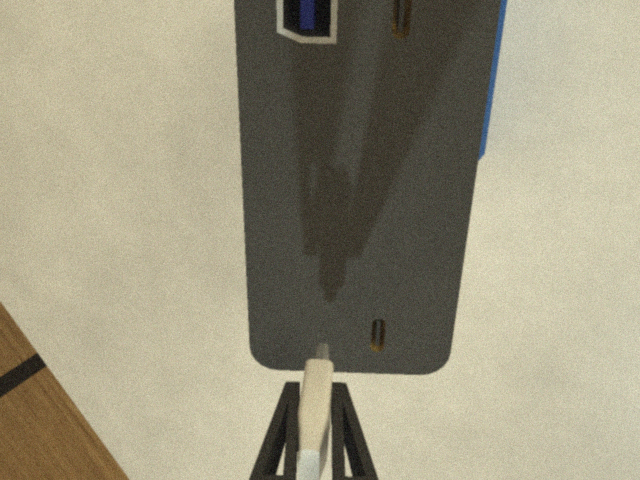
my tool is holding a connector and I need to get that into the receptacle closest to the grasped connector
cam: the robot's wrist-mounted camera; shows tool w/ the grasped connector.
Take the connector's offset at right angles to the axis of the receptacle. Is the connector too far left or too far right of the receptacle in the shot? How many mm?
Left, 11.5 mm
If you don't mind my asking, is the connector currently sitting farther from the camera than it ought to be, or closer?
closer
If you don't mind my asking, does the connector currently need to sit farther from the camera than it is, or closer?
farther
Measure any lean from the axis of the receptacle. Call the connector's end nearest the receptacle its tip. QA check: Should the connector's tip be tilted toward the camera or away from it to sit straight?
The tip should be tilted 3° away from the camera.
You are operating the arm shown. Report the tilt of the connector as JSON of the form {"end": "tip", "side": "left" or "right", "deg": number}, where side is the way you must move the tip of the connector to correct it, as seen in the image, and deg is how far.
{"end": "tip", "side": "left", "deg": 3}
